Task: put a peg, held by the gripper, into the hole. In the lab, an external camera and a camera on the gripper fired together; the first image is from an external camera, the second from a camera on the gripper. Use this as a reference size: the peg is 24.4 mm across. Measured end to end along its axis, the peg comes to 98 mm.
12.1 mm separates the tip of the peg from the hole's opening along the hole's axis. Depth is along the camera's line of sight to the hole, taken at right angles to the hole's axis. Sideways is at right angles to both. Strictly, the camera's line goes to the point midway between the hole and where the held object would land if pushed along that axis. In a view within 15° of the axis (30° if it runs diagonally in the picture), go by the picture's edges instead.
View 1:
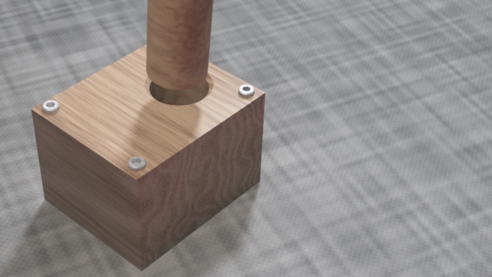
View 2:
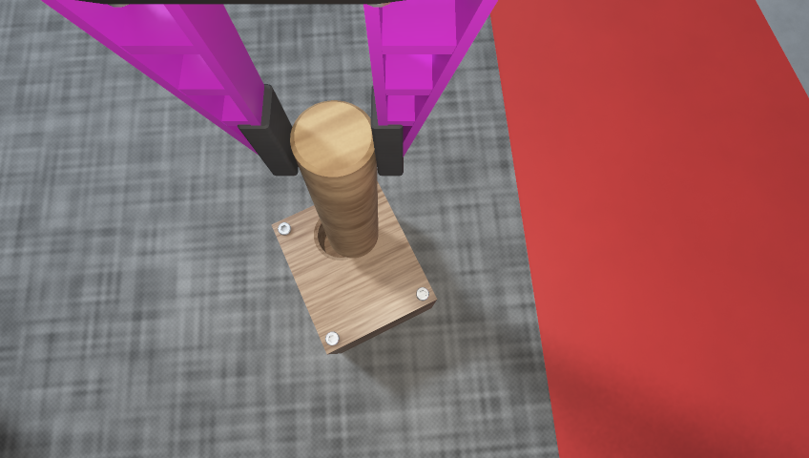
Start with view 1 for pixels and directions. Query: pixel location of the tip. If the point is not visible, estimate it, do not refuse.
x=176, y=72
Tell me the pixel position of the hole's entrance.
x=179, y=84
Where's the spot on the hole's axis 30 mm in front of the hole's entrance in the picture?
x=178, y=22
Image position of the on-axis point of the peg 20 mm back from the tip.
x=178, y=31
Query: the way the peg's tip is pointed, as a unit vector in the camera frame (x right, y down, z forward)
[-0.09, 0.74, 0.67]
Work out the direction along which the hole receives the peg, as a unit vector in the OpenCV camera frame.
[-0.03, 0.76, 0.64]
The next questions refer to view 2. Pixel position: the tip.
x=353, y=234
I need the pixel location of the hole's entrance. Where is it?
x=341, y=233
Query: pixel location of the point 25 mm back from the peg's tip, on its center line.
x=350, y=218
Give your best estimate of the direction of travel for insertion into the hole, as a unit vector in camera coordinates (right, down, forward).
[0.00, 0.26, 0.97]
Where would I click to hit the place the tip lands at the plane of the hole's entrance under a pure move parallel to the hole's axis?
x=356, y=240
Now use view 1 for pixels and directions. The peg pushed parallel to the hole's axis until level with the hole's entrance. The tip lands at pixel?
x=177, y=97
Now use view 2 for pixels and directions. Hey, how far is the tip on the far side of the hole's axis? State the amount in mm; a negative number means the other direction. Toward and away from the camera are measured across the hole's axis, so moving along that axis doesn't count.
-6.8
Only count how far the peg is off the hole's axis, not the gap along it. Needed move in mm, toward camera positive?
-6.8 mm
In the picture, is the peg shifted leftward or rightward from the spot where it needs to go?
It's shifted rightward.
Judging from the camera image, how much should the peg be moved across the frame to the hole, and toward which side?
5.4 mm toward the left
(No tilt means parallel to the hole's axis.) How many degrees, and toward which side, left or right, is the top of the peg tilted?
4 degrees, right
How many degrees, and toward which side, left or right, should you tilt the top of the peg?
4 degrees, left
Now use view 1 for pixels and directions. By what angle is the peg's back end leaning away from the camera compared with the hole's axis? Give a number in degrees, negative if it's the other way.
-2
